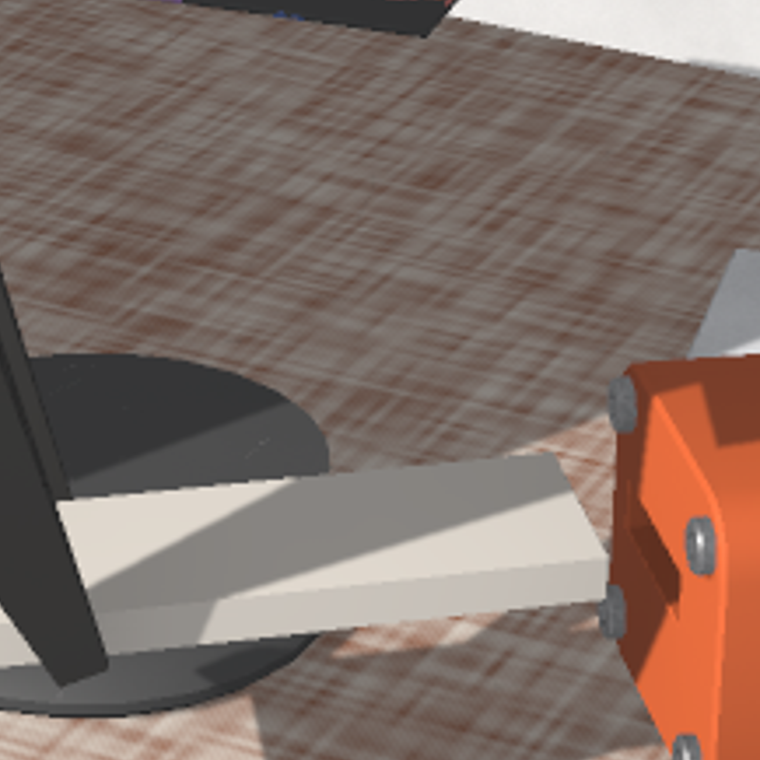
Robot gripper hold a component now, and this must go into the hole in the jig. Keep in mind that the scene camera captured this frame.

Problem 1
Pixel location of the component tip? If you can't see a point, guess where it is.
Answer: [580, 524]

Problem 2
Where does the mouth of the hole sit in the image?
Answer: [652, 551]

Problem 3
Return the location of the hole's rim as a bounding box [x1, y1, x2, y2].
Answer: [625, 479, 680, 625]

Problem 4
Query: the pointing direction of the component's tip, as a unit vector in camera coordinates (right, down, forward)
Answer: [0.95, -0.11, 0.28]

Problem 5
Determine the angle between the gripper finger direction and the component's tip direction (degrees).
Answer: 70°

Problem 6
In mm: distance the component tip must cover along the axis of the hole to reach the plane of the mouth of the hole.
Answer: 8.6 mm

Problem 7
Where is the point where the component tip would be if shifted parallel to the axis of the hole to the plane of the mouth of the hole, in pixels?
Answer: [654, 518]

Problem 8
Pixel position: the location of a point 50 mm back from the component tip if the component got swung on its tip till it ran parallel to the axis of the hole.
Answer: [132, 560]

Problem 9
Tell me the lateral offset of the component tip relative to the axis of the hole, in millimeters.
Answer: 4.2 mm
